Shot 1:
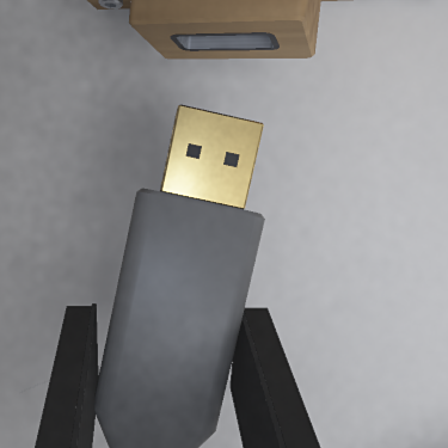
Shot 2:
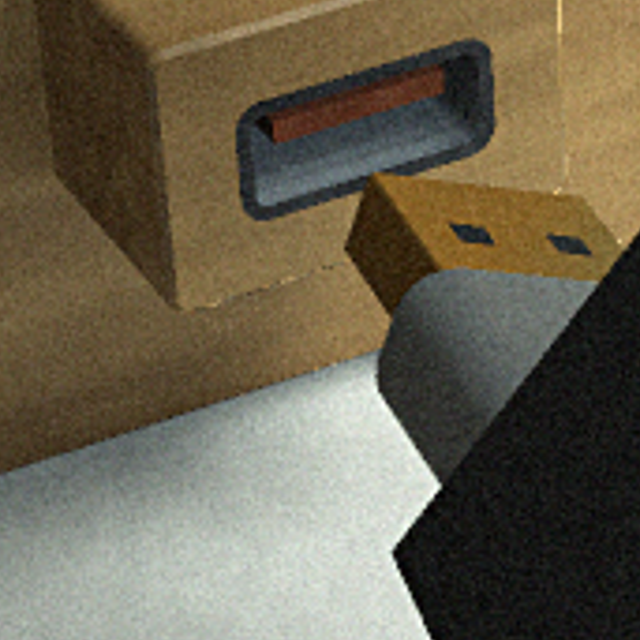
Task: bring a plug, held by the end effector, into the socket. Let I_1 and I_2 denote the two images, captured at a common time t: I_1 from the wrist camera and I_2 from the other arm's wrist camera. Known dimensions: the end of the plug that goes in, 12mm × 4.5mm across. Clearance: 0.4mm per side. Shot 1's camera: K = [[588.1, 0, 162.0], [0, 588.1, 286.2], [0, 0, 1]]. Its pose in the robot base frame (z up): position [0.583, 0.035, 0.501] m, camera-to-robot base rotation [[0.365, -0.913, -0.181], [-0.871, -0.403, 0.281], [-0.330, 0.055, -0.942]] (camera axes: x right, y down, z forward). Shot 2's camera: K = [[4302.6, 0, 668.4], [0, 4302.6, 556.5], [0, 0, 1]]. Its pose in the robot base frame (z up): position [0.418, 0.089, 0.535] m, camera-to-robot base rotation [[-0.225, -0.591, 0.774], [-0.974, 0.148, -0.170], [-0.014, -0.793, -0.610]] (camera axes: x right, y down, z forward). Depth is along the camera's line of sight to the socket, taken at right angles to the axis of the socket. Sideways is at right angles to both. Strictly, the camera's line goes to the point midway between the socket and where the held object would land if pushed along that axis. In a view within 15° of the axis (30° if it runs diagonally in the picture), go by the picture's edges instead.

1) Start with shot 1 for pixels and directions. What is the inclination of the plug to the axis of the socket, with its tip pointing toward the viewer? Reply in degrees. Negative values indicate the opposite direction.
1
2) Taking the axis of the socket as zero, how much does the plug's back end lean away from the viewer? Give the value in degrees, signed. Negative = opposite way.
1
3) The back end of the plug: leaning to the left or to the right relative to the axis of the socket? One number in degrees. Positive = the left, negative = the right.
7
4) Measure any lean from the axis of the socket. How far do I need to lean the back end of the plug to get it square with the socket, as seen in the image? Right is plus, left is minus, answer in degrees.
7°
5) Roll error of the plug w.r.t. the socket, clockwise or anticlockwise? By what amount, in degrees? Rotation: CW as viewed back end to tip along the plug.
22° clockwise
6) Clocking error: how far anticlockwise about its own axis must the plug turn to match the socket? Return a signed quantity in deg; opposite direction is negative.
22
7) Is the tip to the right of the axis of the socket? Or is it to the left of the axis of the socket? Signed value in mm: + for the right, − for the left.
0.3
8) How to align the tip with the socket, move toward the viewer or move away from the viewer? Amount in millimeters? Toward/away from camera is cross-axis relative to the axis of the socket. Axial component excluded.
0.1 mm toward
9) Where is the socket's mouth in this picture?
[224, 42]
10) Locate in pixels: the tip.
[219, 115]
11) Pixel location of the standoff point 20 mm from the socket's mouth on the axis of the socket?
[210, 188]
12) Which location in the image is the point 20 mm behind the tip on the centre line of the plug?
[189, 256]
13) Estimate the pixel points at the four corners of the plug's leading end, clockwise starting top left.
[178, 103], [264, 123], [258, 127], [176, 109]
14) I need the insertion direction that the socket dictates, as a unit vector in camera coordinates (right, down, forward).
[0.09, -0.99, -0.09]
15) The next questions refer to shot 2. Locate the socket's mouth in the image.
[367, 129]
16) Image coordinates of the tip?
[464, 222]
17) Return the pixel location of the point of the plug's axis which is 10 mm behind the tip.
[540, 326]
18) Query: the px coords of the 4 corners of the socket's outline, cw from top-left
[249, 119], [476, 50], [481, 138], [257, 209]
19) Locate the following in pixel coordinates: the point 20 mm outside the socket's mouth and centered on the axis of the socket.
[558, 320]
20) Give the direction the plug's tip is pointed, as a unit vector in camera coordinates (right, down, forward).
[-0.39, -0.55, 0.74]
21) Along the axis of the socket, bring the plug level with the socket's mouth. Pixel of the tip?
[372, 130]
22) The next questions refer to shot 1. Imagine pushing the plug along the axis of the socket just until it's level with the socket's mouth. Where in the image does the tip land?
[227, 42]
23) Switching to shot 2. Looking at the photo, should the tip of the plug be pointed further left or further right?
It should be pointed further left.
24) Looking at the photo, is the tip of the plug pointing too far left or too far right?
It's pointing too far right.
